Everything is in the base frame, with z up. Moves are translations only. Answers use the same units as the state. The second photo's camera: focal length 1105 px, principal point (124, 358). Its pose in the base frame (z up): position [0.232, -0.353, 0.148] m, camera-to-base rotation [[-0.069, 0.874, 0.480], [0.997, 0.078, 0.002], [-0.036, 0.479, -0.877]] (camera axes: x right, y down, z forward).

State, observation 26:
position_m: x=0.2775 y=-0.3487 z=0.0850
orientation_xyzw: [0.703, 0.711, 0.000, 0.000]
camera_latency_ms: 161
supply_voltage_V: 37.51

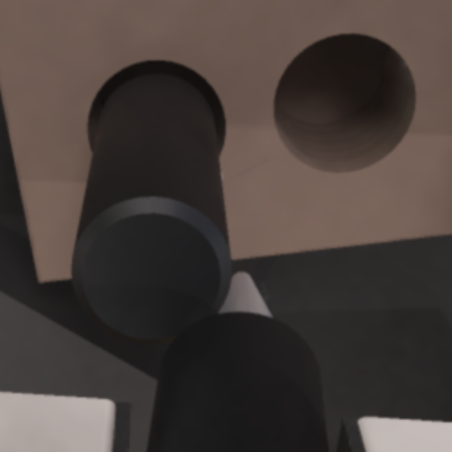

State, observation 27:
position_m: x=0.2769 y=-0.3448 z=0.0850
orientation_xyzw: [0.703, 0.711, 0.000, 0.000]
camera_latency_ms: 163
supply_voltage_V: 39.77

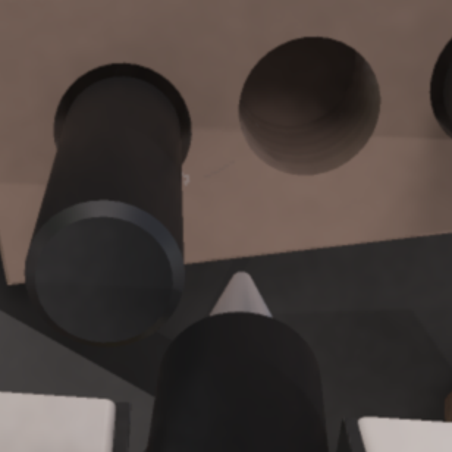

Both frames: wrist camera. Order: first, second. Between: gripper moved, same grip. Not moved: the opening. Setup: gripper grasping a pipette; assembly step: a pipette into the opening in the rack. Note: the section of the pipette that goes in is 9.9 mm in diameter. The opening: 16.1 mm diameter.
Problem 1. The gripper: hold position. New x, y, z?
x=0.2769 y=-0.3448 z=0.0850
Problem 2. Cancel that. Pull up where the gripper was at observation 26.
x=0.2775 y=-0.3487 z=0.0850
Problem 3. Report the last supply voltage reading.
39.77 V
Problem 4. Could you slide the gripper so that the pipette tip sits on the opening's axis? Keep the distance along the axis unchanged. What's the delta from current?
x=-0.0112 y=0.0078 z=0.0000
